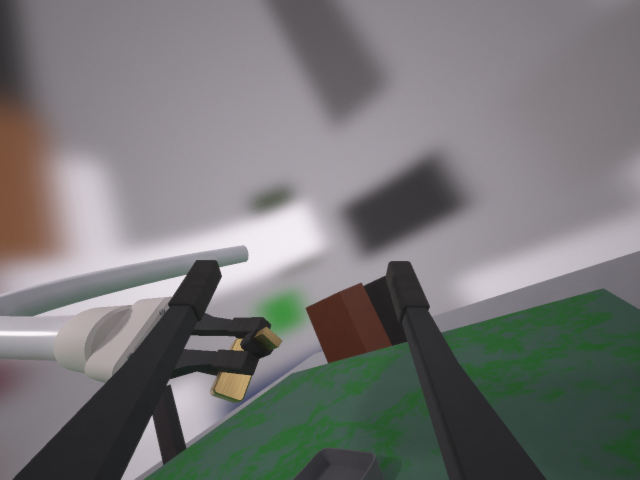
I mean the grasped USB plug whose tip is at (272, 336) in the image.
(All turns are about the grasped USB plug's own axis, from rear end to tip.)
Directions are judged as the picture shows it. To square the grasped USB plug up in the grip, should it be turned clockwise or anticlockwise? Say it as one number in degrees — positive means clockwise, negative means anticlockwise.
-16.2

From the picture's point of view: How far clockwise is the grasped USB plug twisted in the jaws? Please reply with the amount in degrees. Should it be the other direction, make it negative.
+16.2
